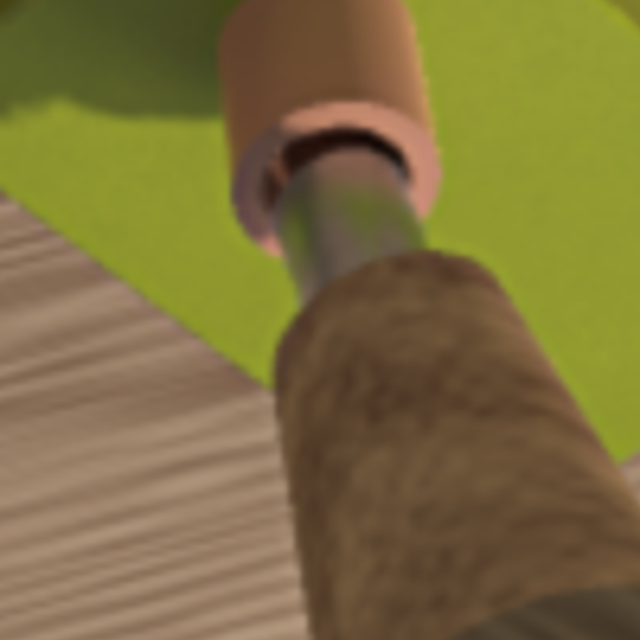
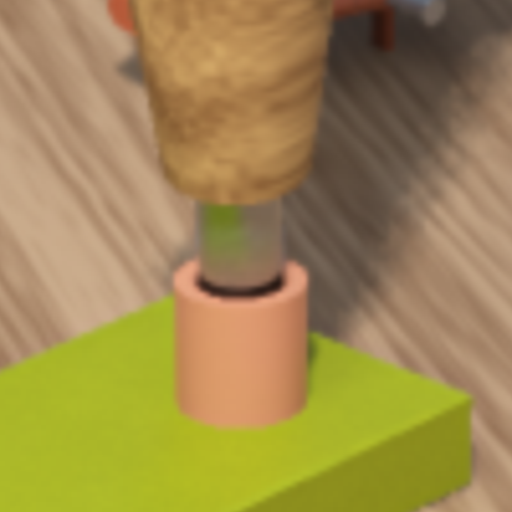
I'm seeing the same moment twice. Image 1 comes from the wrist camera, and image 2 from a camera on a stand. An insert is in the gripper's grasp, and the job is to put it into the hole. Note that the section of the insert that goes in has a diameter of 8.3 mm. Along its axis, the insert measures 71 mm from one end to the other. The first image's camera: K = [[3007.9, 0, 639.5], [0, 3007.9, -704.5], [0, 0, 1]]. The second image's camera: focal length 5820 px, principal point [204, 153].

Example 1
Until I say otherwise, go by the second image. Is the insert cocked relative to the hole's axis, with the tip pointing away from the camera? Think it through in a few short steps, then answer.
Tip at [240, 266]
20 mm back along its center line: [234, 88]
If it were straight, that would be at [238, 71]
The difference has a component of 14.1 px toward the camera
At about 4.18 px/mm, that's 14.1 / 4.18 = 3.4 mm
Its tail end leans asin(3.4 / 20) = 10° that way, so its tip points away from the camera
Answer: yes
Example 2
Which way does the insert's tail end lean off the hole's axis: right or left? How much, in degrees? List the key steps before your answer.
Tip at [240, 266]
20 mm back along its center line: [234, 88]
If it were straight, that would be at [238, 71]
The difference has a component of 4.7 px left
At about 10.74 px/mm, that's 4.7 / 10.74 = 0.4 mm
Its tail end leans asin(0.4 / 20) = 1° that way, so its tip points right
Answer: left, 1°
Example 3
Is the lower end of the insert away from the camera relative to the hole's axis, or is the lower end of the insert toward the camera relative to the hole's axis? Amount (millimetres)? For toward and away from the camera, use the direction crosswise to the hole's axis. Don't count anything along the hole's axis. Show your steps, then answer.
The second image: tip at [240, 266], hole at [240, 279]
The first image: tip at [337, 200], hole at [336, 184]
Let g be the gap along the axis, d the offset away from the second image's camera, and s the offset to the right in the second image
s ≈ 0.0 mm
In the second image it looks 1.2 mm out along the axis: 0.91 g + 0.42 d = 1.2
In the first image it looks -0.1 mm across the axis (right is positive): -0.98 d + 0.21 s = -0.1
Solving: g = 1.3 mm, d = 0.1 mm
Answer: away, 0.1 mm
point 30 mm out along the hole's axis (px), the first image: [394, 589]
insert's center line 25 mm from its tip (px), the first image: [461, 531]
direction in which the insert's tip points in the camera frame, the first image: [-0.35, -0.46, 0.82]
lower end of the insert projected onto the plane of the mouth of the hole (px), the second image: [240, 278]
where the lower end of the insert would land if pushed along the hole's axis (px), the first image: [335, 185]
